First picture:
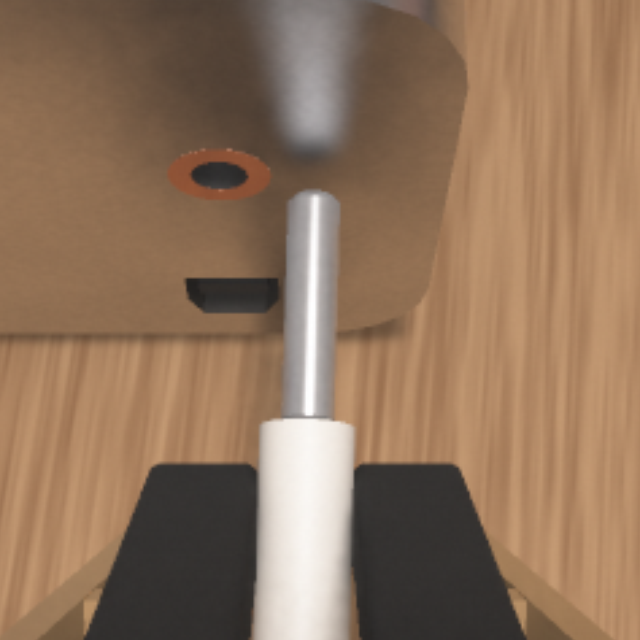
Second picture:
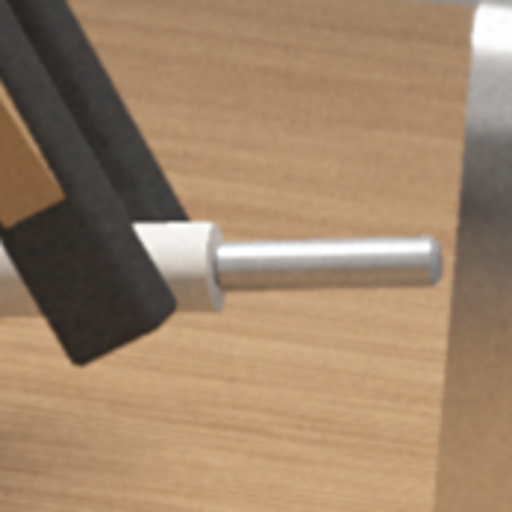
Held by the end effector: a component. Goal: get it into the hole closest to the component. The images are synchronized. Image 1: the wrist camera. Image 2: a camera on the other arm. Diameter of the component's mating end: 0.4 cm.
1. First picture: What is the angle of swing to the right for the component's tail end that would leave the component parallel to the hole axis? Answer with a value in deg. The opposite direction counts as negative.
1

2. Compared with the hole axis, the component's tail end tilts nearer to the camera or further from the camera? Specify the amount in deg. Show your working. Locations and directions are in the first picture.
If it were straight, the component would be seen about 62° from end-on
It's seen about 71° from end-on
Its tail end leans 71 - 62 = 9° further from the camera, so its tip points nearer to the camera
=> 9° further

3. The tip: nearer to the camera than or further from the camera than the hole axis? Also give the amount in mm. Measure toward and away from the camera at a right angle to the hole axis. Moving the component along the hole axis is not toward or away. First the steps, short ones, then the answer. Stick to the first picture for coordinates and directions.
The first picture: tip at (314, 196), hole at (219, 175)
The second picture: tip at (440, 262), hole at (470, 248)
Let g be the gap along the axis, d the offset away from the first picture's camera, and s the offset to the right in the first picture
s ≈ 7.3 mm
In the first picture it looks 1.3 mm out along the axis: 0.88 g + 0.48 d - 0.02 s = 1.3
In the second picture it looks 1.3 mm across the axis (down is positive): 0.97 d + 0.23 s = 1.3
Solving: g = 1.9 mm, d = -0.4 mm
=> 0.4 mm nearer
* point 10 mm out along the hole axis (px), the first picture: (216, 294)
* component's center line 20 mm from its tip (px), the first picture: (306, 453)
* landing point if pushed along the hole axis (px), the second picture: (463, 265)
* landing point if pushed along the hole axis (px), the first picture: (314, 174)
